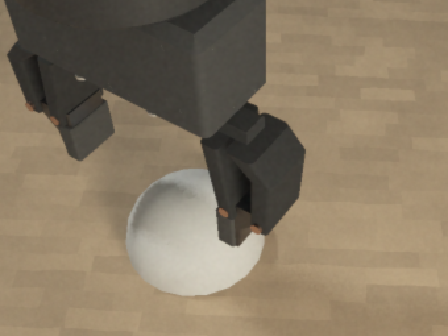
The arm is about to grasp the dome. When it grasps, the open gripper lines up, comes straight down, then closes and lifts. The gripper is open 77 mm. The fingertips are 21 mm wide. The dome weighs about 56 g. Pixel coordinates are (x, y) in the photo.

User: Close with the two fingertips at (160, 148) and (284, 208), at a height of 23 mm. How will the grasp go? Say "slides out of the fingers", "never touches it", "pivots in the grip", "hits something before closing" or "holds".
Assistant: slides out of the fingers
